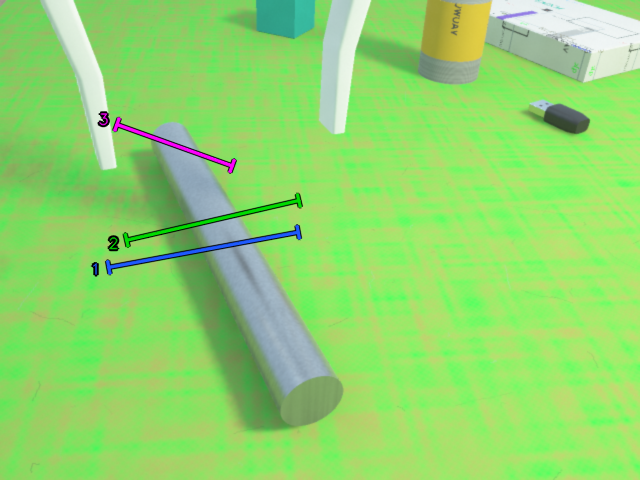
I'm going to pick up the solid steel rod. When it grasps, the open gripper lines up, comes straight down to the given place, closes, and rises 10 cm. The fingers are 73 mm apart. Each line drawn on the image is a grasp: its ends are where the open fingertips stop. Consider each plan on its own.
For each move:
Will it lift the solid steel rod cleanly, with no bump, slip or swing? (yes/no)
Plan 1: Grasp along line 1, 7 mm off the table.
yes
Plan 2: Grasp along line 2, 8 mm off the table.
yes
